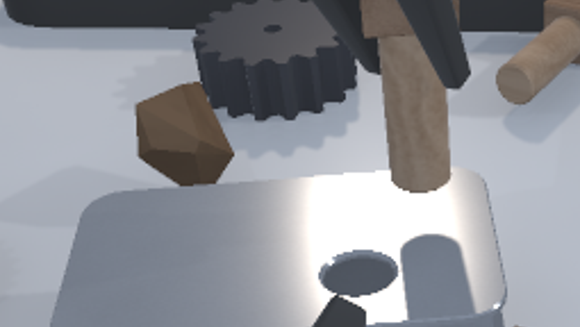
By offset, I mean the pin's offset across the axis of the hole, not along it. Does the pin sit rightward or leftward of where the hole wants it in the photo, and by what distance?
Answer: Rightward, 14 mm

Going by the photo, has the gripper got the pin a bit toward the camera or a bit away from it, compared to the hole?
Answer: A bit away from the camera, 19 mm.
